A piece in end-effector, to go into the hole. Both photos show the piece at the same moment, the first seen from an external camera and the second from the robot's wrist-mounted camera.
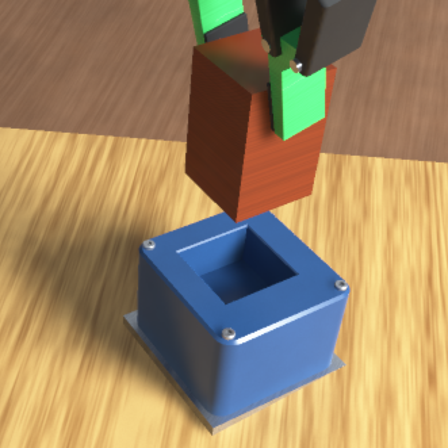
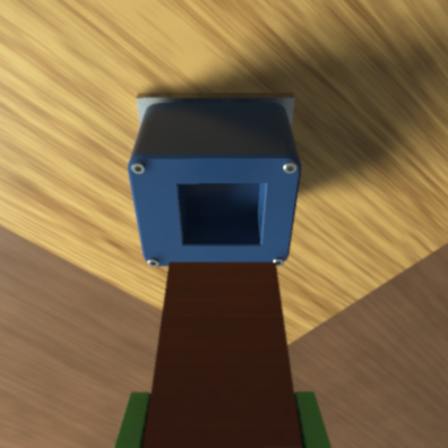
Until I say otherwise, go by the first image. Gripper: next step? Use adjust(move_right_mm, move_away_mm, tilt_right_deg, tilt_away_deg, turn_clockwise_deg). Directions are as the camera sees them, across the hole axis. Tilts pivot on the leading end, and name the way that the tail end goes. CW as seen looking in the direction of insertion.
adjust(0.1, -0.1, 0, 0, 0)
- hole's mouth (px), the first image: [236, 262]
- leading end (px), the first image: [247, 183]
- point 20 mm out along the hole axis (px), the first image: [241, 228]
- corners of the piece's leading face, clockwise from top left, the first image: [184, 172], [257, 147], [311, 194], [235, 223]
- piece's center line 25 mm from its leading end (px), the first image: [254, 132]
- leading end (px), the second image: [222, 295]
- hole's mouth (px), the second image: [222, 216]
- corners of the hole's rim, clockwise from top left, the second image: [178, 184], [265, 184], [260, 245], [183, 245]
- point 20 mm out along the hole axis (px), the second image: [222, 248]
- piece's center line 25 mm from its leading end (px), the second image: [222, 357]
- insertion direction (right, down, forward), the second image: [0.00, -0.60, 0.80]
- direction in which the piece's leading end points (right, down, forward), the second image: [0.00, -0.60, 0.80]
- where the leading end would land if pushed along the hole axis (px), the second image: [222, 216]
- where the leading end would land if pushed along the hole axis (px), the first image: [236, 262]
